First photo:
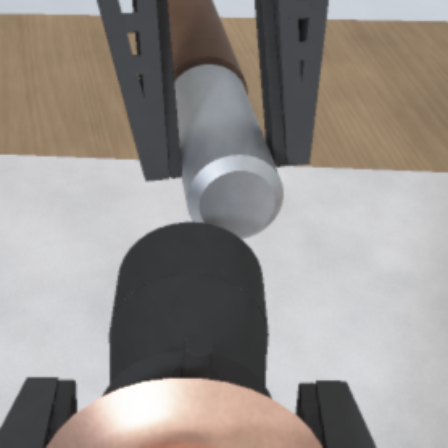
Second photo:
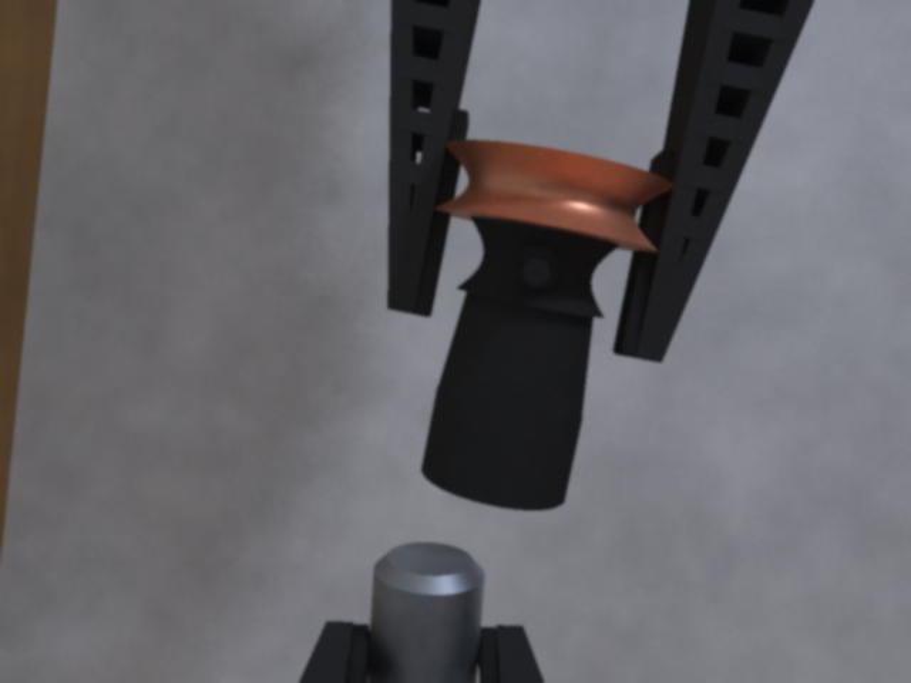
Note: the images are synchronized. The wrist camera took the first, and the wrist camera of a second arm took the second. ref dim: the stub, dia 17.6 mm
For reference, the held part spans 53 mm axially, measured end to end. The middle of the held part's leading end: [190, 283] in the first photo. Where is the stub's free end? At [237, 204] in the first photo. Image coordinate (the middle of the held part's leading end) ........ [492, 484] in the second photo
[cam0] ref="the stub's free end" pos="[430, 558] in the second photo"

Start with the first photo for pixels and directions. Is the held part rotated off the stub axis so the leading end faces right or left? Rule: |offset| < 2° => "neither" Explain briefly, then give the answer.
Leading end at [190, 283]
30 mm back along its center line: [186, 418]
If it were straight, that would be at [213, 415]
The difference has a component of 26.3 px left
At about 7.37 px/mm, that's 26.3 / 7.37 = 3.6 mm
Its tail end leans asin(3.6 / 30) = 7° that way, so its leading end points right
Answer: right
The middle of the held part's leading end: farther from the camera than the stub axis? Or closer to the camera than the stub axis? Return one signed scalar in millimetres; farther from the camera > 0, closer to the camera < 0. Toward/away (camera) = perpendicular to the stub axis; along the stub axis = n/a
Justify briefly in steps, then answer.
The first photo: leading end at [190, 283], stub at [237, 204]
The second photo: leading end at [492, 484], stub at [430, 558]
Let g be the gap along the axis, d the offset away from the first photo's camera, and s the offset to the right in the first photo
s ≈ -10.8 mm
In the first photo it looks 10.3 mm out along the axis: 0.54 g + 0.84 d + 0.05 s = 10.3
In the second photo it looks 12.5 mm out along the axis: 0.93 g + 0.37 d - 0.07 s = 12.5
Solving: g = 10.1 mm, d = 6.4 mm
Answer: +6.4
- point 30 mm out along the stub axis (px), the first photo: [268, 312]
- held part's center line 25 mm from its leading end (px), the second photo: [522, 337]
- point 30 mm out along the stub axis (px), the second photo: [443, 370]
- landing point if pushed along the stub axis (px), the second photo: [487, 542]
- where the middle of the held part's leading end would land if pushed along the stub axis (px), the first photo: [184, 248]
